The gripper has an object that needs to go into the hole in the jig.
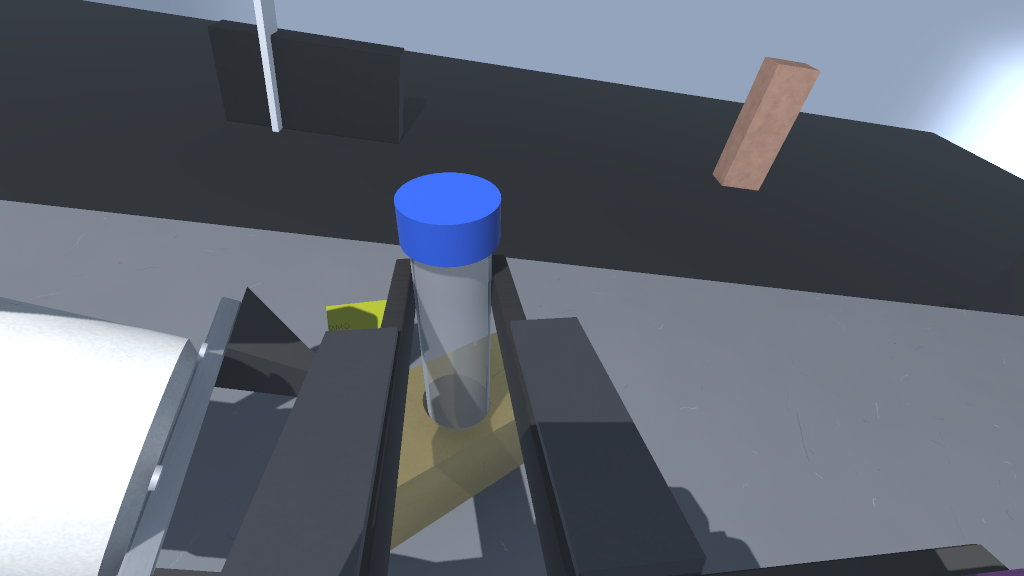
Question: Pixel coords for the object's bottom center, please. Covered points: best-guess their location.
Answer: (458, 405)
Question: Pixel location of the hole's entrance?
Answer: (456, 399)
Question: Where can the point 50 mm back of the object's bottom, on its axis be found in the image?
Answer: (453, 309)
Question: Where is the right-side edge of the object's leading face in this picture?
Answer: (486, 407)
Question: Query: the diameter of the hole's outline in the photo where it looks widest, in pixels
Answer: 68 px
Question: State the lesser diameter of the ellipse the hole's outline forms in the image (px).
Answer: 54 px
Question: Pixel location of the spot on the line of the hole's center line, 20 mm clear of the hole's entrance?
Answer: (461, 366)
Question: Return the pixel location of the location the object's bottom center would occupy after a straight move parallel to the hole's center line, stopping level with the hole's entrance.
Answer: (457, 412)
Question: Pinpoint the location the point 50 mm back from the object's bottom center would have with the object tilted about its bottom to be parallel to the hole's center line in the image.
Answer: (473, 308)
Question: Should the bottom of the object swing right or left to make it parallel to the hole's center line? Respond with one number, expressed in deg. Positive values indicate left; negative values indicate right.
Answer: 7
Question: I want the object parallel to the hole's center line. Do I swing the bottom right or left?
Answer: left
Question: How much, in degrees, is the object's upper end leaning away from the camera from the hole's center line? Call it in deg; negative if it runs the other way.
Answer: -2
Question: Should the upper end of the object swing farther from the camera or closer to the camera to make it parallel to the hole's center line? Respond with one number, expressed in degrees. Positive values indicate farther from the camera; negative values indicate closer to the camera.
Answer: 2
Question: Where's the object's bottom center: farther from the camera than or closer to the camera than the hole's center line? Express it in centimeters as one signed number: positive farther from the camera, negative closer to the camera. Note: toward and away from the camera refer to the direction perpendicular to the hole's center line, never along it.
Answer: -0.61
